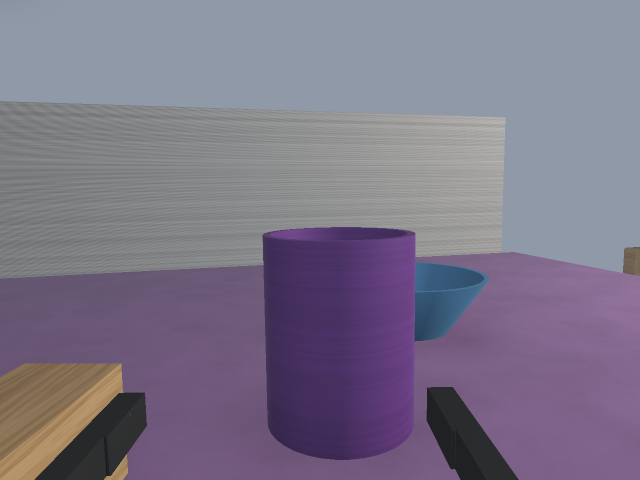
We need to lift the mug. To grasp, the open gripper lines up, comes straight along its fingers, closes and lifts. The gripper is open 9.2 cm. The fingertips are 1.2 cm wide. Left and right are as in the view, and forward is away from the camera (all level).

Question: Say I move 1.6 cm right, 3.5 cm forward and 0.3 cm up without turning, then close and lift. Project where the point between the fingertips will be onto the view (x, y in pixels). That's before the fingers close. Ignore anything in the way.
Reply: [331, 358]

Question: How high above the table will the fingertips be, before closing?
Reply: 4.2 cm

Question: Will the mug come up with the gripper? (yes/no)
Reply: no
